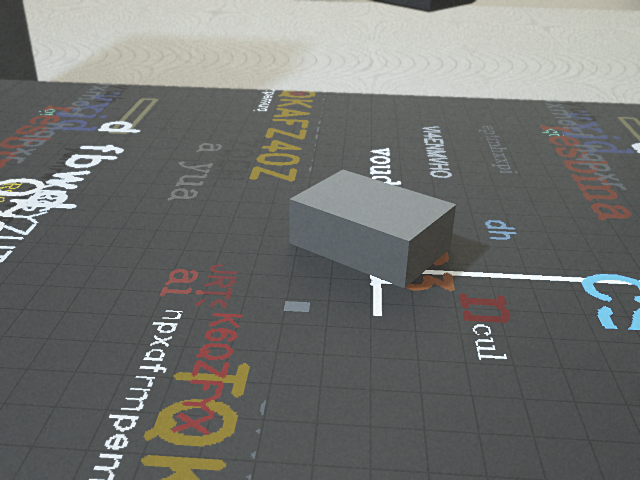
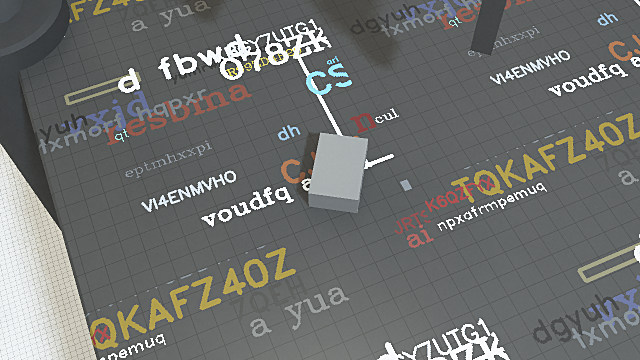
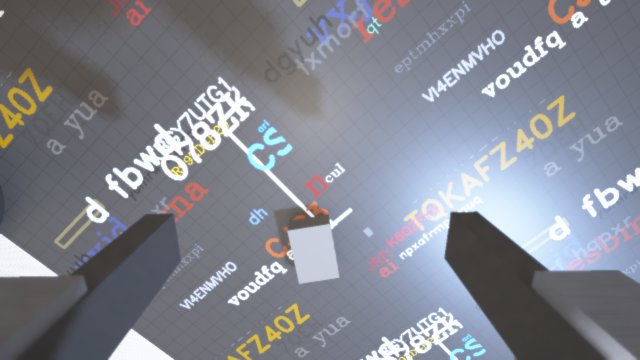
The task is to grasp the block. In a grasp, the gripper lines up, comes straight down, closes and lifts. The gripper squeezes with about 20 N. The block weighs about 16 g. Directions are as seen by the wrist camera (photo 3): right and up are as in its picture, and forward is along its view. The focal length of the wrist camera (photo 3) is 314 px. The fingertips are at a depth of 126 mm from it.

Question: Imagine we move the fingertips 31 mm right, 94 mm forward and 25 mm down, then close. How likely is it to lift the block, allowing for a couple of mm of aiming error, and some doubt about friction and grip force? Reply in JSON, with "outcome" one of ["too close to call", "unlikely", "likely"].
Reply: {"outcome": "likely"}
